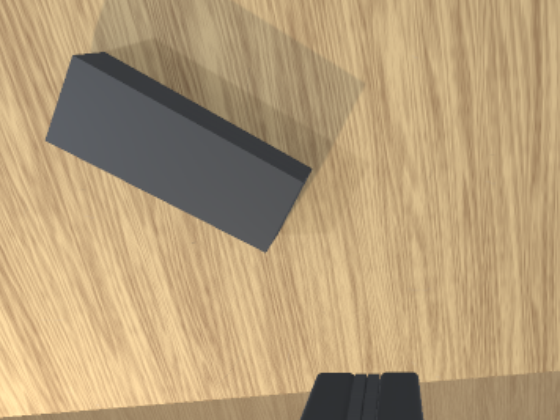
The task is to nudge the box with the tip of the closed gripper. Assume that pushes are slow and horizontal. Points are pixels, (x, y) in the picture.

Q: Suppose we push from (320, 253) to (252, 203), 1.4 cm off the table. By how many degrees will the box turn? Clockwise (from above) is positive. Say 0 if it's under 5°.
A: 0
